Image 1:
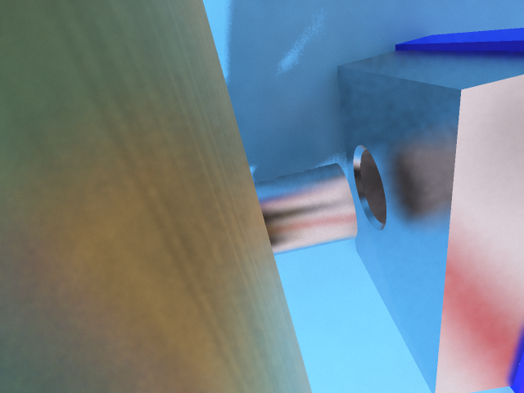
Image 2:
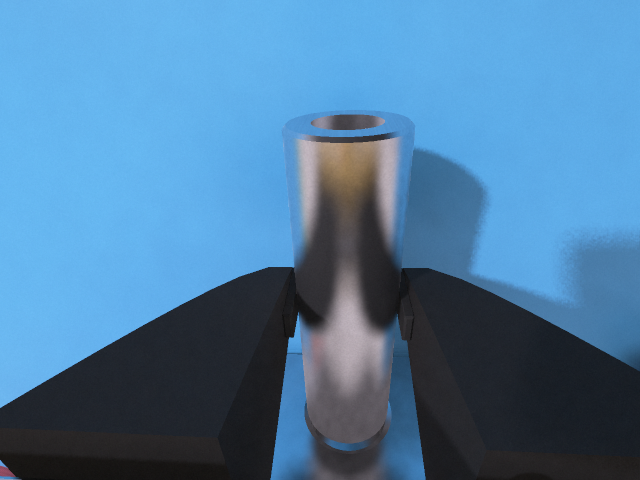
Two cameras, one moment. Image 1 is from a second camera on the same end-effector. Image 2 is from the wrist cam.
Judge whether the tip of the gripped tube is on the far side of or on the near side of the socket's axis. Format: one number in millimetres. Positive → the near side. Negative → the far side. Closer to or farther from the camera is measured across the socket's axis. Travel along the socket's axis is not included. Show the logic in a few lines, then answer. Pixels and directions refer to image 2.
Image 2: tip at x=346, y=403, socket at x=347, y=409
Image 1: tip at x=344, y=200, socket at x=367, y=187
Let g be the gap along the axis, d the offset away from image 2's camera, and s the offset to the right in image 2
s ≈ -0.2 mm
In image 2 it looks 1.7 mm out along the axis: 0.55 g + 0.83 d = 1.7
In image 1 it looks 8.3 mm out along the axis: 0.96 g + 0.24 d - 0.14 s = 8.3
Solving: g = 9.7 mm, d = -4.4 mm
Answer: 4.4
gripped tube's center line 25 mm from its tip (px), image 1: x=271, y=216
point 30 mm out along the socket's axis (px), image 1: x=283, y=207
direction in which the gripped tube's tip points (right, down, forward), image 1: [0.97, -0.22, -0.07]
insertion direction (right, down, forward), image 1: [0.97, -0.22, -0.07]
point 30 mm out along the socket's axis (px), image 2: x=347, y=348
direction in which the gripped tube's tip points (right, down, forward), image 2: [0.04, 0.86, 0.50]
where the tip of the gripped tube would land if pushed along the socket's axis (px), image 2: x=346, y=420
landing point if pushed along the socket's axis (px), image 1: x=372, y=194
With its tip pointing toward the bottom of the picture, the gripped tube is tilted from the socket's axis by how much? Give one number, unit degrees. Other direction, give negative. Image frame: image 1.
0
